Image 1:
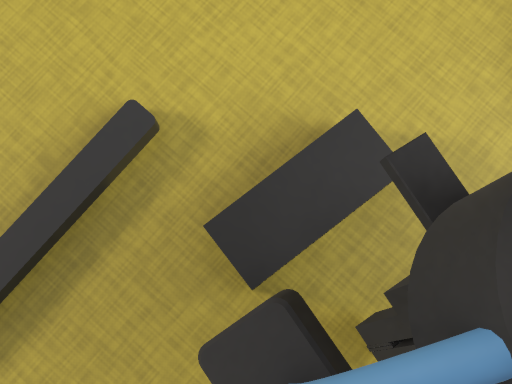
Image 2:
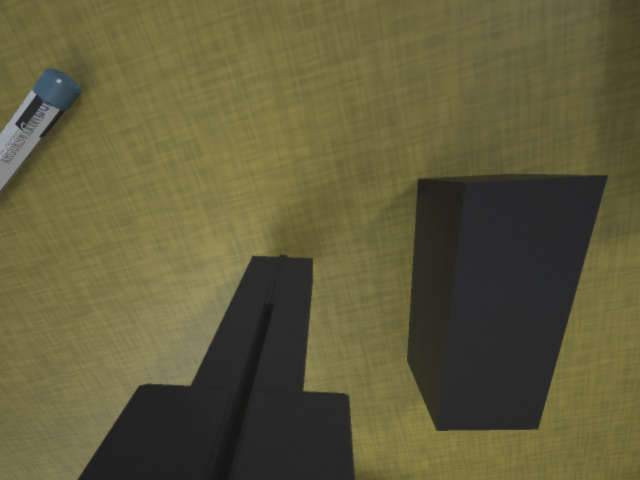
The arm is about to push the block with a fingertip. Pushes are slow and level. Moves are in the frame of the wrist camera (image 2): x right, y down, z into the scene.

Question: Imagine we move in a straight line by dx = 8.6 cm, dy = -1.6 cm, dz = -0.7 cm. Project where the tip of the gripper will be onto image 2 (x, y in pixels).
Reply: (495, 228)

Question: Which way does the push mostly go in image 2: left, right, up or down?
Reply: right

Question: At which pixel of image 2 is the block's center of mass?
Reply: (475, 298)

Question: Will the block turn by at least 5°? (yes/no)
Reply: yes

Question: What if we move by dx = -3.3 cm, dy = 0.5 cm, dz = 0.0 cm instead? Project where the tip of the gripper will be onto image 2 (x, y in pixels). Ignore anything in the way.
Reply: (208, 278)

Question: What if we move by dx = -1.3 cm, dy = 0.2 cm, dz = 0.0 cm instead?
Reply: (254, 271)
